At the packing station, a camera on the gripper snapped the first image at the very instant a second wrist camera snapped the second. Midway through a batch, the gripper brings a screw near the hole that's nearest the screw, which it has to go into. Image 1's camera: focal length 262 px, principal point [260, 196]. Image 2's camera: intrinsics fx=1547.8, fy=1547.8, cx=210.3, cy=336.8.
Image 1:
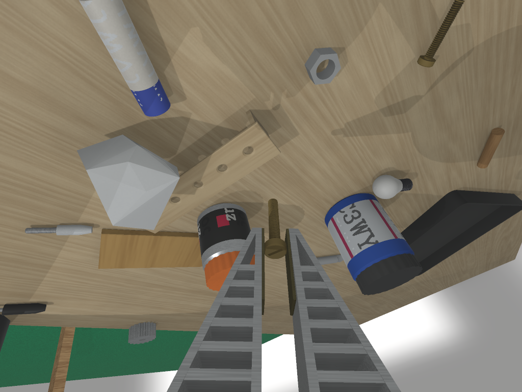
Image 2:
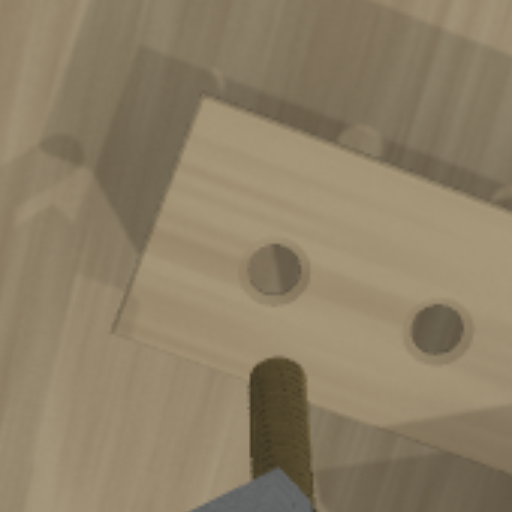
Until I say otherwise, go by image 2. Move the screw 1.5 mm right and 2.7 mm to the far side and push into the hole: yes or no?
No. Swing the screw's back end 4° right and 19° to the near side, pivoting on its tip. Then make that move, and push it straight in.
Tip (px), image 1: [272, 202]
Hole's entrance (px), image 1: [248, 151]
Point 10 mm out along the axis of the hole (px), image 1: [252, 162]
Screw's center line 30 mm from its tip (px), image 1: [275, 247]
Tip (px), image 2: [277, 377]
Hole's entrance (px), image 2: [274, 271]
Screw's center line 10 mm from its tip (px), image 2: [281, 456]
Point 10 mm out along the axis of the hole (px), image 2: [279, 298]
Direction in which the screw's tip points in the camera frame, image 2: [0.01, -0.61, 0.79]
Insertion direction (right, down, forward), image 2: [-0.01, -0.32, 0.95]
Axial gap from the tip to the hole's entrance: 40.9 mm
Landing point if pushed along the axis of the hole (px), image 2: [257, 250]
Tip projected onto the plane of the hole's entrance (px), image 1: [253, 150]

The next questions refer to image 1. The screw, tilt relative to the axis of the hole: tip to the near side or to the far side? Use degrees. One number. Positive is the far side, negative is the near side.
+16

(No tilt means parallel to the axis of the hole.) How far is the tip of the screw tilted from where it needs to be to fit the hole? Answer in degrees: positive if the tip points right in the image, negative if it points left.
+11°

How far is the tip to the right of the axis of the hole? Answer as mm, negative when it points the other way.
+3.0

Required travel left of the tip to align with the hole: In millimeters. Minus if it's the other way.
+3.0
